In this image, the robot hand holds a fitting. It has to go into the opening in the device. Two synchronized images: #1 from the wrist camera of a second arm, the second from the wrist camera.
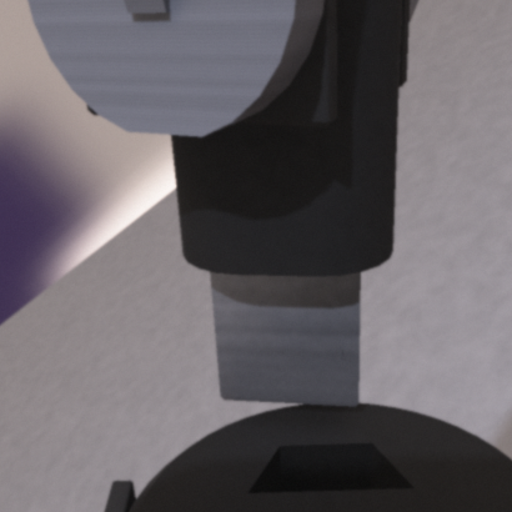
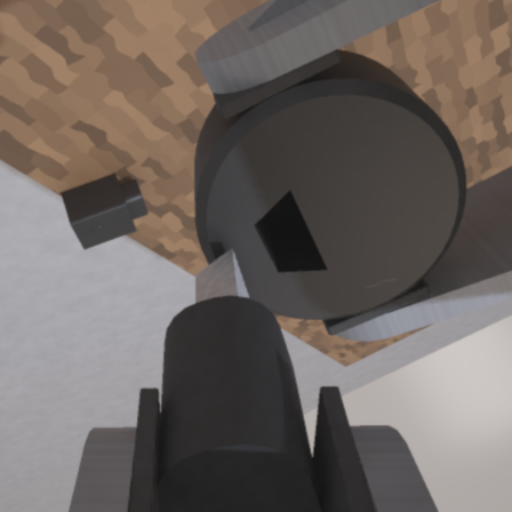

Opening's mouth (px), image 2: [287, 240]
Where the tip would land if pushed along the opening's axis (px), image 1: [293, 399]
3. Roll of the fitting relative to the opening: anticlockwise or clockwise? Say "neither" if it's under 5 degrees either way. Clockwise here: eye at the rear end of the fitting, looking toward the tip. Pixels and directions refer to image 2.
Clockwise
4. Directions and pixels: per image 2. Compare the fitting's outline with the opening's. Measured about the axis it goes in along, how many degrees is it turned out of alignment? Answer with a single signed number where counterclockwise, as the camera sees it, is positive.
-8 degrees
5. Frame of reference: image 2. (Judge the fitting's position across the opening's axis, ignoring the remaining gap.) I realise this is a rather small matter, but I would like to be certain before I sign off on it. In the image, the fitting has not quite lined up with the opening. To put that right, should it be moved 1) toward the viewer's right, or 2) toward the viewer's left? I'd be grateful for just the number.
1
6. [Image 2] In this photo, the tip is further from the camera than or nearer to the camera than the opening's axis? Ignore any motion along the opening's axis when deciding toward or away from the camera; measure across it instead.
Further
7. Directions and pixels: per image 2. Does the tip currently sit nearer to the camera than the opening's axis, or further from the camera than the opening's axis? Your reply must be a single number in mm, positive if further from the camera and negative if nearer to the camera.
5.8
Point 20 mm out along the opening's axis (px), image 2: [310, 326]
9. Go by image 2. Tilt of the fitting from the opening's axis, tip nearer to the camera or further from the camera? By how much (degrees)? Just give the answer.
0 degrees
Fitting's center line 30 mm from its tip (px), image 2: [238, 450]
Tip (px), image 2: [224, 291]
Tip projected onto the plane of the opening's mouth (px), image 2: [224, 285]
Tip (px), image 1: [292, 387]
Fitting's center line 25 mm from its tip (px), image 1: [284, 145]
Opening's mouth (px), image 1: [328, 466]
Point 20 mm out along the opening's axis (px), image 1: [326, 259]
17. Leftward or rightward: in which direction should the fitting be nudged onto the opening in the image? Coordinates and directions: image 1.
Rightward
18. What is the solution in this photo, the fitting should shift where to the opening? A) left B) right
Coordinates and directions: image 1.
B
